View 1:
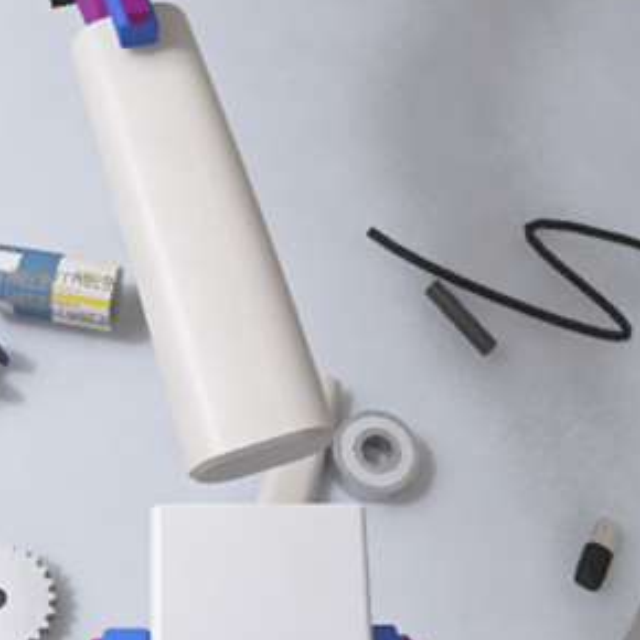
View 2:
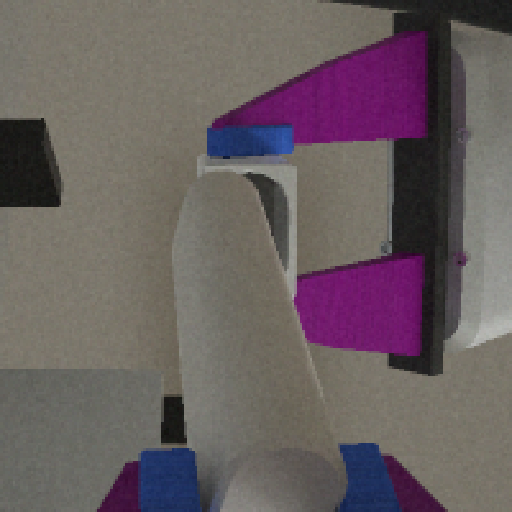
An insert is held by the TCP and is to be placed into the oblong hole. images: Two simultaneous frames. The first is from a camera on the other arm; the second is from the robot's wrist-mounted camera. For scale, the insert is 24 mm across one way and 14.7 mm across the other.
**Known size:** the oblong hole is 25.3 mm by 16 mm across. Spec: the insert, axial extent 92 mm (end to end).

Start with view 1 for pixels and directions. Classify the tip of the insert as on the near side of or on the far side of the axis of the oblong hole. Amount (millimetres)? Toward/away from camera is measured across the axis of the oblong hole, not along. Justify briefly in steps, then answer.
Tip at (264, 460), oblong hole at (252, 522)
Gap along the axis ≈ 11.8 mm
Pushed straight in, it lands at (267, 534)
Its miss has a component of 13.2 px to the far side
Scale that way ≈ 1.65 px/mm
Offset = 13.2 / 1.65 = 8.0 mm
Answer: 8.0 mm to the far side
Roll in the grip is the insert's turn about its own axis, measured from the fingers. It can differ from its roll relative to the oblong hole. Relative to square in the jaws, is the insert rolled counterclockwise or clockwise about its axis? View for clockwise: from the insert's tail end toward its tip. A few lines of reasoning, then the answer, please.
Across its tip, its midline runs from (198, 481) to (332, 439)
Square in the fingers, that would run from (196, 476) to (330, 444)
So it's rolled about 14° clockwise
Answer: Clockwise
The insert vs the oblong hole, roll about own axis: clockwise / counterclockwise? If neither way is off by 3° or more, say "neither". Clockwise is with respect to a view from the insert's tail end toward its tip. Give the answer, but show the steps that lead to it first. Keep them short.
Across its tip, its midline runs from (198, 481) to (332, 439)
Matched to the oblong hole, that would run from (196, 476) to (330, 444)
So it's rolled about 15° clockwise
Answer: Clockwise
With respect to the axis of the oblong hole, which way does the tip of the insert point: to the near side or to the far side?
Far side
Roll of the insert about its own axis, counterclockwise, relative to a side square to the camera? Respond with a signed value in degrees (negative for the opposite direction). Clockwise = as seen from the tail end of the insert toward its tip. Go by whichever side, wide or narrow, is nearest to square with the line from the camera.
-3
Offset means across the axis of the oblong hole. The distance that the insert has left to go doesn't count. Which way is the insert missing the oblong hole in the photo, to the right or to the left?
It's missing it to the right.
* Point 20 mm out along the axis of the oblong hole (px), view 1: (247, 391)
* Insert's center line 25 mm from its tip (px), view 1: (221, 318)
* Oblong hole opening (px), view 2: (249, 233)
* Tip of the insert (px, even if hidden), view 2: (215, 226)
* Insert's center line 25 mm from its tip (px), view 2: (225, 280)
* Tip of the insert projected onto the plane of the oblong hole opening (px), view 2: (212, 218)
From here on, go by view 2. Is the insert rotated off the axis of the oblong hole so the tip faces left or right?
Left
